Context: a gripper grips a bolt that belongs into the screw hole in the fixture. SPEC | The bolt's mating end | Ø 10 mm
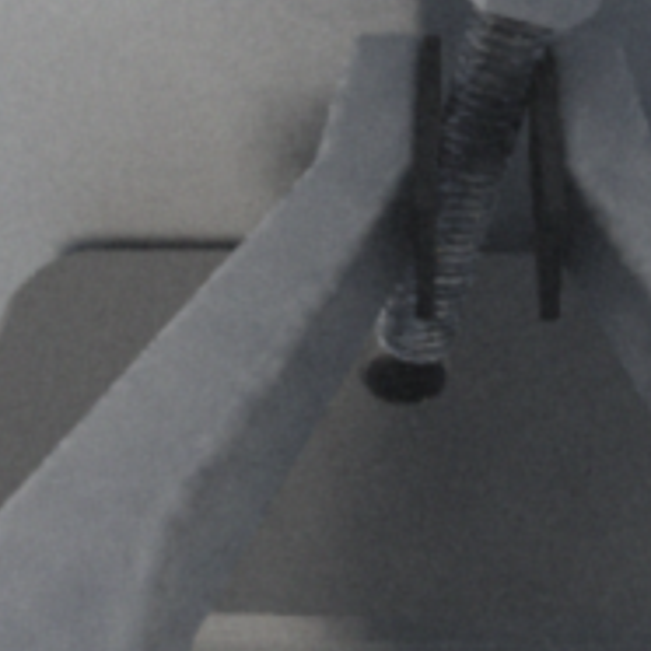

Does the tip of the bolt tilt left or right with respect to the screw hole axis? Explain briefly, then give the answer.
Tip at x=411, y=340
30 mm back along its center line: x=474, y=141
If it were straight, that would be at x=409, y=146
The difference has a component of 65.5 px right
At about 8.53 px/mm, that's 65.5 / 8.53 = 7.7 mm
Its back end leans asin(7.7 / 30) = 15° that way, so its tip points left
Answer: left
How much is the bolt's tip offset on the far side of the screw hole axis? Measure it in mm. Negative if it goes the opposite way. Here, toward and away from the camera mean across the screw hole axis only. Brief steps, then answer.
Tip at x=411, y=340, screw hole at x=405, y=370
Gap along the axis ≈ 8.5 mm
Pushed straight in, it lands at x=412, y=388
Its miss has a component of 17.7 px toward the camera
Scale that way ≈ 5.37 px/mm
Offset = 17.7 / 5.37 = 3.3 mm
Answer: -3.3
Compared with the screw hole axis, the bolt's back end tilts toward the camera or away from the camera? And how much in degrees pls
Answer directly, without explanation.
away, 5°
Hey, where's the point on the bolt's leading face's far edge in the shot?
x=410, y=317
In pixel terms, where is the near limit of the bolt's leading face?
x=413, y=364
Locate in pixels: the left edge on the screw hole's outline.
x=364, y=372
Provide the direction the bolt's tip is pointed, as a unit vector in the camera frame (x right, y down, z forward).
[-0.26, 0.86, 0.44]
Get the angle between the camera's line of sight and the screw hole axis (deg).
46°
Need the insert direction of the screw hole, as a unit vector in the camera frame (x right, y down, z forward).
[-0.01, 0.85, 0.53]
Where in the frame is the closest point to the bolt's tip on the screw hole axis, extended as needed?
x=404, y=322
